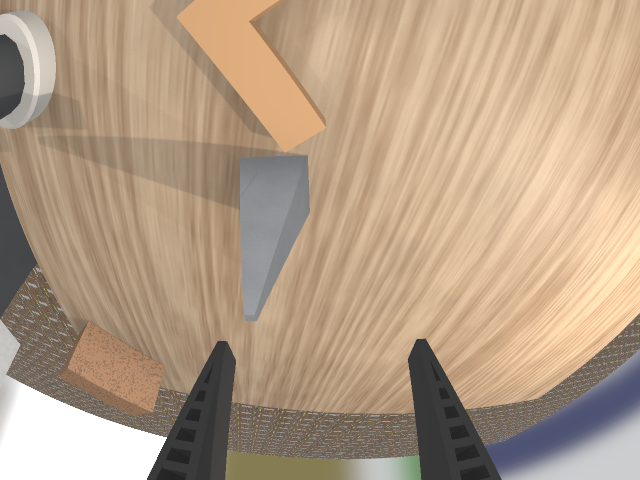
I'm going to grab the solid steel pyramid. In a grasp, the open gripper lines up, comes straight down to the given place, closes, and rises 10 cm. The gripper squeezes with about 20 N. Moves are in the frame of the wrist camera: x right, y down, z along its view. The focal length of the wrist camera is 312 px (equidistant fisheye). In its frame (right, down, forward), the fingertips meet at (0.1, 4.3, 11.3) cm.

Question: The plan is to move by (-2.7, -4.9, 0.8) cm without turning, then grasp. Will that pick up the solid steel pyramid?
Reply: No

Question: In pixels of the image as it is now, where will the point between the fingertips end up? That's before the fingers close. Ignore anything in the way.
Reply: (252, 224)

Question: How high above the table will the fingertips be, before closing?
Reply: 8.5 cm

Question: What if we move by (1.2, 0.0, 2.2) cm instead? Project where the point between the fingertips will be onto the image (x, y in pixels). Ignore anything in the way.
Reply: (347, 335)

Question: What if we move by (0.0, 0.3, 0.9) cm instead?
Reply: (321, 352)

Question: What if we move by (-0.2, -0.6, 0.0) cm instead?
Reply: (316, 338)
